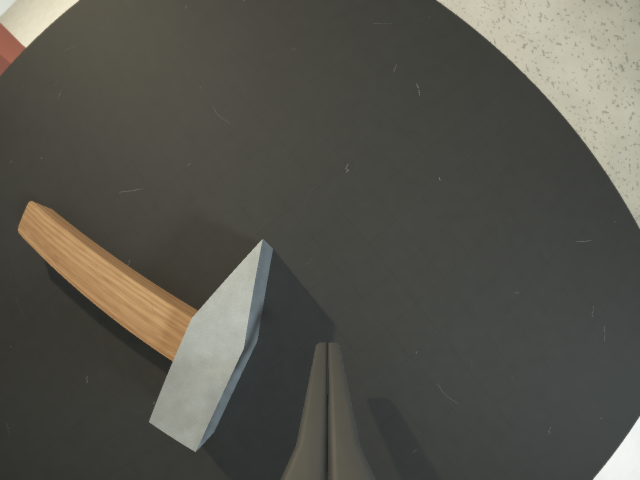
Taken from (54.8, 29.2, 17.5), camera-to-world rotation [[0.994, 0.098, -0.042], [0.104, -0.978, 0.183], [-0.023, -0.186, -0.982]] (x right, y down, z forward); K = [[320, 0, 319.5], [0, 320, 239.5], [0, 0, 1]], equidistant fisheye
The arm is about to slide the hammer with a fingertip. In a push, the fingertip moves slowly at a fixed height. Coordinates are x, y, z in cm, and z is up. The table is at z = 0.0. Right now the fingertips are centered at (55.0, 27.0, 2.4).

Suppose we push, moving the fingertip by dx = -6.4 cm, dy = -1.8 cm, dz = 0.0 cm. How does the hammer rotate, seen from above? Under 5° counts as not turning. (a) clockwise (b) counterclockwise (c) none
c

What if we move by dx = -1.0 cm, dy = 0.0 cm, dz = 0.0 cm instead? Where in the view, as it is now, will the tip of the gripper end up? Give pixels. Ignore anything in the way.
(307, 344)

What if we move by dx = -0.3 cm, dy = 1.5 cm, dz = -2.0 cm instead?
(324, 312)

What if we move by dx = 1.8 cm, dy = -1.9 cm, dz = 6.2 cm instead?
(382, 440)
